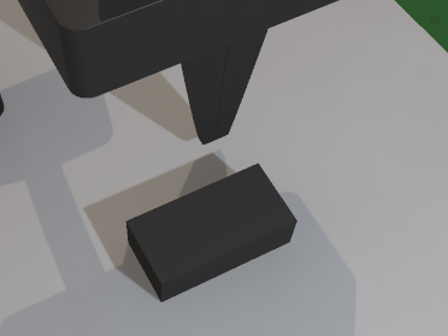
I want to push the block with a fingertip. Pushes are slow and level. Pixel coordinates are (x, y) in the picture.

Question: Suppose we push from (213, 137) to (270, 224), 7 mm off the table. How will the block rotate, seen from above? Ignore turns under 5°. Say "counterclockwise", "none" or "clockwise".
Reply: clockwise
